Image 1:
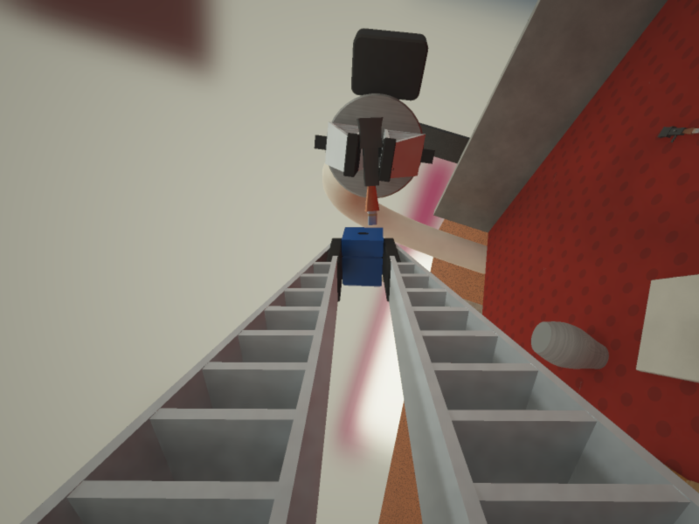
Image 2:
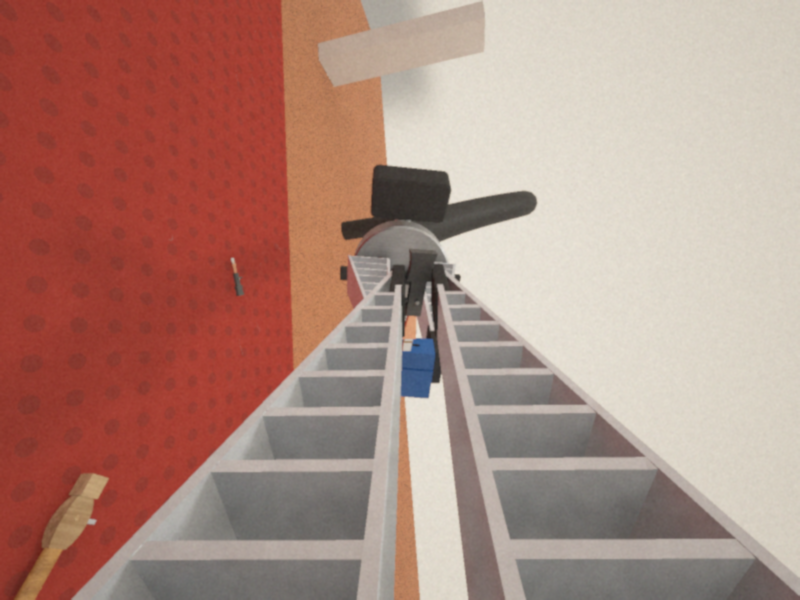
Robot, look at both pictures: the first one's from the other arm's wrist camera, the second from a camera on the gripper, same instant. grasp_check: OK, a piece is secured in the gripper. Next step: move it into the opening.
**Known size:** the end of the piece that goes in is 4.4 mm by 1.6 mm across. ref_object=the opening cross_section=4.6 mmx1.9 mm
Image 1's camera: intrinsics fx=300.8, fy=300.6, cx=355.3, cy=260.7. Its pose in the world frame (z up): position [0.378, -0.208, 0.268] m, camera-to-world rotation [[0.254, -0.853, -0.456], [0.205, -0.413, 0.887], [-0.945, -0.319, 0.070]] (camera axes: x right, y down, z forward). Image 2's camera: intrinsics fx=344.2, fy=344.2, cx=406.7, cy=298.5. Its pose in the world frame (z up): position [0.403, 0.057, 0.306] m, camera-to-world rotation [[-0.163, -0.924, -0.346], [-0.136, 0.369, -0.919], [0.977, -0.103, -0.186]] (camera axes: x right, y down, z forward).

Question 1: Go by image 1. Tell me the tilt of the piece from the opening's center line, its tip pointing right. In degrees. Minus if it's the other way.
3
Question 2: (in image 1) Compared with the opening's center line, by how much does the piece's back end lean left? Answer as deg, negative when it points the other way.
3
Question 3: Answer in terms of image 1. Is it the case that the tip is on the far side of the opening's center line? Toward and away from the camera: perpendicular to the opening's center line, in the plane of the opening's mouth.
Yes
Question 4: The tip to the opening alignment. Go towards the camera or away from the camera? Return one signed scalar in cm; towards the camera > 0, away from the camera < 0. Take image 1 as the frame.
0.8
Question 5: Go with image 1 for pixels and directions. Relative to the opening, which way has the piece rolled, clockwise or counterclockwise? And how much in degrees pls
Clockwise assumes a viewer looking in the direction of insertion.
Hard to tell from this view: probably between 14° clockwise and 37° counterclockwise. I'd look again from closer, or from another side.
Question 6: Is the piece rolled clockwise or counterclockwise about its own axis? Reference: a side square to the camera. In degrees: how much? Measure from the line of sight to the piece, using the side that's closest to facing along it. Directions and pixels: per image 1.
Can't tell exactly from this view: somewhere between 30° clockwise and 20° counterclockwise. I'd look again from closer, or from another side.
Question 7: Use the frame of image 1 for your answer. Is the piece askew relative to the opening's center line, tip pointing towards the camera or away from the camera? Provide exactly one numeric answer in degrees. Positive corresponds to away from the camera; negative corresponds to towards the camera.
-6
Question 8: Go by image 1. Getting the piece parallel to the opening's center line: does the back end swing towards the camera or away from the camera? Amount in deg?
6° towards
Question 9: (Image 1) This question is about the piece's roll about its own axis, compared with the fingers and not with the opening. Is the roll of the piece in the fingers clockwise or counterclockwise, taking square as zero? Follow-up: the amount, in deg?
Hard to tell from this view: somewhere between 8° counterclockwise and 58° counterclockwise. A closer look or another angle would help.
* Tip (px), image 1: [372, 224]
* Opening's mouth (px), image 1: [363, 233]
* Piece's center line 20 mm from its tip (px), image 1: [371, 181]
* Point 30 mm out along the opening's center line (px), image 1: [363, 164]
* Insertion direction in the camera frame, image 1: [0.01, 0.89, 0.46]
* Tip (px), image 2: [406, 350]
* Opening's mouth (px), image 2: [414, 345]
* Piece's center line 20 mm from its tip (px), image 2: [413, 310]
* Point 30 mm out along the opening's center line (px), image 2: [421, 283]
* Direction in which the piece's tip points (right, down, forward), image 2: [-0.15, 0.89, 0.43]
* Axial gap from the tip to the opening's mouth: 0.1 cm
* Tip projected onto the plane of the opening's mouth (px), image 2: [405, 352]
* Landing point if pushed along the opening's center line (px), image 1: [372, 227]
